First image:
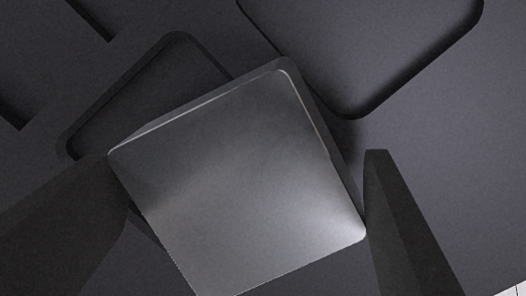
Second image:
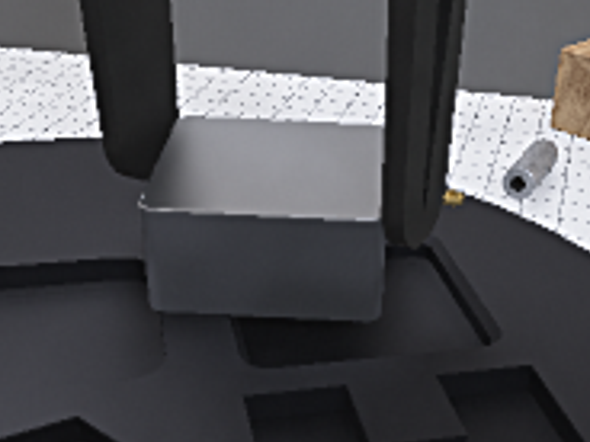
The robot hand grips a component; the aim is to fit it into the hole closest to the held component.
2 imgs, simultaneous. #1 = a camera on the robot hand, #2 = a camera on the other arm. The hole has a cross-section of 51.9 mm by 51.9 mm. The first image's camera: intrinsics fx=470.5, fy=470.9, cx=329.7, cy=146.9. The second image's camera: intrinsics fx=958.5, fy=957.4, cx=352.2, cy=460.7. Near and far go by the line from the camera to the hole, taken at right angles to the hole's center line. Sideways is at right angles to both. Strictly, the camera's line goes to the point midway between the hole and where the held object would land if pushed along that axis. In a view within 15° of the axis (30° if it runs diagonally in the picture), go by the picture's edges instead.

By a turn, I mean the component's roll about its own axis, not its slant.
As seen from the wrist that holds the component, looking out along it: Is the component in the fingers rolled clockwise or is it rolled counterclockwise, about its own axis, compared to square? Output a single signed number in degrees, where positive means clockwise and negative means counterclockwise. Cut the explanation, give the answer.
-25

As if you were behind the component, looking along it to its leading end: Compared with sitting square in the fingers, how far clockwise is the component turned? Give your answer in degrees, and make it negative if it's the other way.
-25
